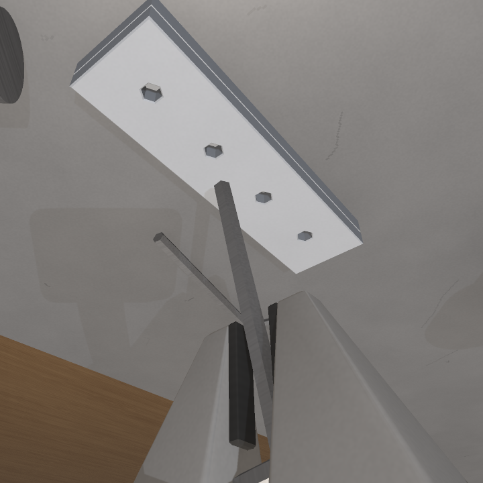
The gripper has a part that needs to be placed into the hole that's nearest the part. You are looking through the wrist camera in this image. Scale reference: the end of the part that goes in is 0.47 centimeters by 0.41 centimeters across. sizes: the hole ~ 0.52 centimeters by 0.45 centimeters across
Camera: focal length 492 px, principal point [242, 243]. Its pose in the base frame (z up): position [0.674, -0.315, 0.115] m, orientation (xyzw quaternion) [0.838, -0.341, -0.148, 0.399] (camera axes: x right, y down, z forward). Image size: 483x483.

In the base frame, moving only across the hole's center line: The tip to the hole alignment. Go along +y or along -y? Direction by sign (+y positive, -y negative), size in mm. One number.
3.9
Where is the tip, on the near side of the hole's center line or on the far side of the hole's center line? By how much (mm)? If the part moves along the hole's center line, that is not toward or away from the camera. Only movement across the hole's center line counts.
far side, 3.1 mm
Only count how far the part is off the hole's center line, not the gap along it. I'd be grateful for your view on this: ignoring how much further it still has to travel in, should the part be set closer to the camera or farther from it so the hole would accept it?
closer
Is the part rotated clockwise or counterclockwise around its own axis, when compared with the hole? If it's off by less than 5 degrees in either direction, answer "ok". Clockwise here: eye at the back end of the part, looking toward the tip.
ok
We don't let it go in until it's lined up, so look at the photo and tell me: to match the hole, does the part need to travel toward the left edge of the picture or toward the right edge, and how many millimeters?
Toward the left edge, 2.4 mm
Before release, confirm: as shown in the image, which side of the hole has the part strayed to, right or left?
Right
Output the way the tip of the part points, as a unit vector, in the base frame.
[-0.19, 0.01, -0.98]
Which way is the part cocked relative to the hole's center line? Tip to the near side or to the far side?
far side
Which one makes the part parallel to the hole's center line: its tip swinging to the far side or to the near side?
near side
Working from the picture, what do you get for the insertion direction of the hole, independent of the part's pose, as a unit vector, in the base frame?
[0.00, 0.00, -1.00]
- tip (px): [222, 186]
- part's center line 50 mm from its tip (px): [258, 344]
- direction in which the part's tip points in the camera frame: [-0.17, -0.68, 0.72]
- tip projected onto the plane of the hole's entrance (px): [222, 160]
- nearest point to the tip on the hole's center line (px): [213, 177]
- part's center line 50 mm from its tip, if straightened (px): [221, 364]
